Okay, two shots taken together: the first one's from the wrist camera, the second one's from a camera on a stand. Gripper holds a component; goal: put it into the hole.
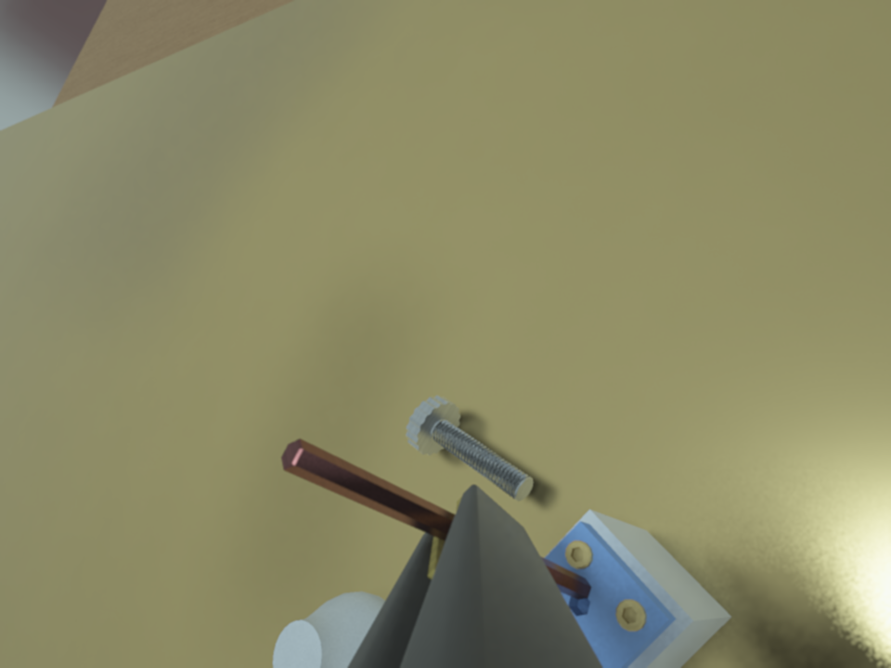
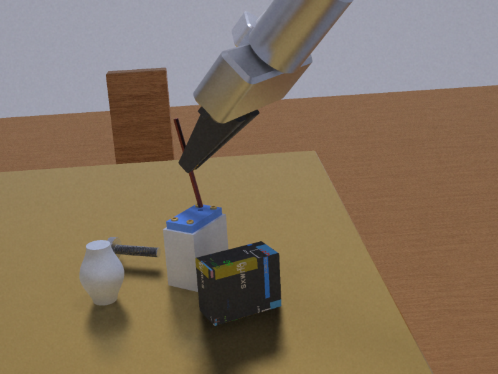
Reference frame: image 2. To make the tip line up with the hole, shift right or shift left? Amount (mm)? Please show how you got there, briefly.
Tip at [201, 207], hole at [200, 210]
Gap along the axis ≈ 1.6 mm
Pushed straight in, it lands at [201, 208]
Its miss has a component of 0.9 px right
Scale that way ≈ 1.09 px/mm
Offset = 0.9 / 1.09 = 0.8 mm
Answer: 0.8 mm left
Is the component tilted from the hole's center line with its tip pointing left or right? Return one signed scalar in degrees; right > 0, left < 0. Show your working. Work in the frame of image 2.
Tip at [201, 207]
50 mm back along its center line: [186, 155]
If it were straight, that would be at [196, 155]
The difference has a component of 10.7 px left
At about 1.11 px/mm, that's 10.7 / 1.11 = 9.6 mm
Its rear end leans asin(9.6 / 50) = 11° that way, so its tip points right
Answer: 11
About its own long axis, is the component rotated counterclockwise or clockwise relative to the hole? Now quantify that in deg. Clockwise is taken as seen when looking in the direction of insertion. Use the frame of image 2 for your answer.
2° clockwise
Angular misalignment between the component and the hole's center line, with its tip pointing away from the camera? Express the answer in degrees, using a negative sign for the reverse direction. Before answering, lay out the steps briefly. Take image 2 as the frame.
If it were straight, the component would be seen about 70° from end-on
It's seen about 79° from end-on
Its rear end leans 79 - 70 = 9° farther from the camera, so its tip points closer to the camera
Answer: -9
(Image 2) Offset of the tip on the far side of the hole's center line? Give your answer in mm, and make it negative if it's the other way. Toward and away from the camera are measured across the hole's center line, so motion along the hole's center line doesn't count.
3.4
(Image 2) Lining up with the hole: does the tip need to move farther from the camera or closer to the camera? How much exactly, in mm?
3.4 mm closer
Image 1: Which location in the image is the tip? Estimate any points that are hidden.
[582, 589]
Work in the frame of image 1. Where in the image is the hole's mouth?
[579, 604]
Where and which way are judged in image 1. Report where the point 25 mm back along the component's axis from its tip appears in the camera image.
[521, 561]
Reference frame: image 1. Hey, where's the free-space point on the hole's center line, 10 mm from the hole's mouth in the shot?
[563, 603]
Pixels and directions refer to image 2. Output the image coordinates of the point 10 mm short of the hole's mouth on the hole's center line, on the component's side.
[199, 199]
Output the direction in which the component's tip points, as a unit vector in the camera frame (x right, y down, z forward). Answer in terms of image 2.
[0.26, 0.95, 0.19]
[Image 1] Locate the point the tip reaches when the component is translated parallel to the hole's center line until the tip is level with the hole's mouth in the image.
[585, 589]
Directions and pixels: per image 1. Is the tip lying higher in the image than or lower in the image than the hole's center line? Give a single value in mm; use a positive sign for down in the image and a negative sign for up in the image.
-3.1
